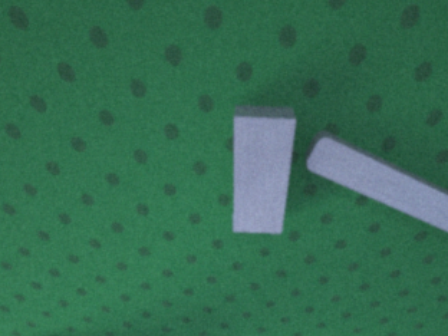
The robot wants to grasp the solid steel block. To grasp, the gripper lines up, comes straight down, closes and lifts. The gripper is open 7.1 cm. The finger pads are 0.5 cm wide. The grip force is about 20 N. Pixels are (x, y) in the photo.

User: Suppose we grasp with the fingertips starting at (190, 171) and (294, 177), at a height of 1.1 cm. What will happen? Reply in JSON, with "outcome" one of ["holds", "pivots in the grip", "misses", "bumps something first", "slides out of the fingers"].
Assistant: {"outcome": "holds"}
